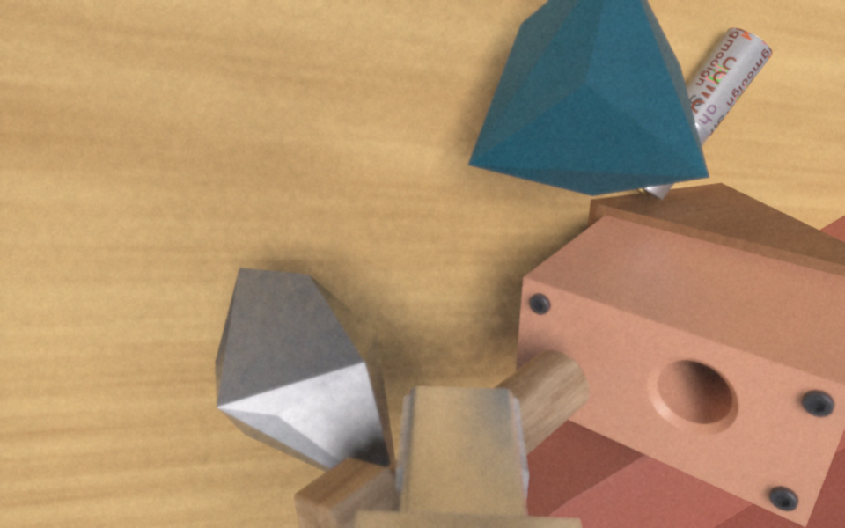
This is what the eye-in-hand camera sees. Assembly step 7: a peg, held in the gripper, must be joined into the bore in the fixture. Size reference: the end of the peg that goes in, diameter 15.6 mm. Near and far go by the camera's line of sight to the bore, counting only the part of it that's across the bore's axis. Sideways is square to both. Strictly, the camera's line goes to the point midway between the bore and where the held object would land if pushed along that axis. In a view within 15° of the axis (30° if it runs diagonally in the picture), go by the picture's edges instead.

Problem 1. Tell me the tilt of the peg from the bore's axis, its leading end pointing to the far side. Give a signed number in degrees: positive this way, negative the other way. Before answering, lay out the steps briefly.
Leading end at [566, 375]
10 mm back along its center line: [540, 395]
If it were straight, that would be at [546, 396]
The difference has a component of 3.2 px to the far side
At about 3.13 px/mm, that's 3.2 / 3.13 = 1.0 mm
Its rear end leans asin(1.0 / 10) = 6° that way, so its leading end points to the near side
Final answer: -6

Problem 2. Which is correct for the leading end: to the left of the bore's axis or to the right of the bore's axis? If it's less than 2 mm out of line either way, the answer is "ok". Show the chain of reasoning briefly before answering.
Leading end at [566, 375], bore at [691, 396]
Gap along the axis ≈ 8.1 mm
Pushed straight in, it lands at [581, 359]
Its miss has a component of 109.0 px left
Scale that way ≈ 4.5 px/mm
Offset = 109.0 / 4.5 = 24.2 mm
Final answer: left

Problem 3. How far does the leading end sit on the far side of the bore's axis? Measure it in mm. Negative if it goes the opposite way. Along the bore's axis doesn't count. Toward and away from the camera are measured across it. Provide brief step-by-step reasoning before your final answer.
Leading end at [566, 375], bore at [691, 396]
Gap along the axis ≈ 8.1 mm
Pushed straight in, it lands at [581, 359]
Its miss has a component of 36.7 px to the far side
Scale that way ≈ 3.32 px/mm
Offset = 36.7 / 3.32 = 11.1 mm
Final answer: 11.1

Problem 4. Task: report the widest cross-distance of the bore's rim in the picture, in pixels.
80

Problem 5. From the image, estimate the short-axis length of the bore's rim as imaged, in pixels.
58

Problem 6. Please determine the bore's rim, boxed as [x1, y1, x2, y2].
[654, 363, 730, 428]

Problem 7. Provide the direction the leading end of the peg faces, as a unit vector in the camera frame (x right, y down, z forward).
[0.72, -0.37, 0.59]

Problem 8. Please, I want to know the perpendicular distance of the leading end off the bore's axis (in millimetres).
26.6
